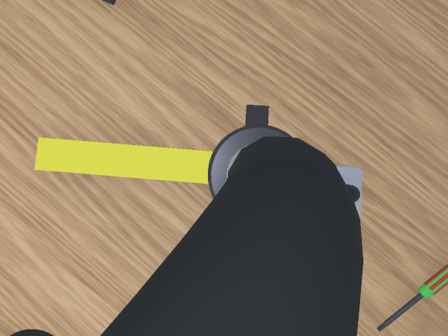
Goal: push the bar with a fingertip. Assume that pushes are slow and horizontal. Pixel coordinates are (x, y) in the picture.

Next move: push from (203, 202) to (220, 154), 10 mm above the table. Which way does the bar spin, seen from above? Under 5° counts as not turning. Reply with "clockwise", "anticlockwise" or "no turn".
anticlockwise

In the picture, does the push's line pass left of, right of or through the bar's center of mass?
Right of it

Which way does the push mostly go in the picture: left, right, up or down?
up
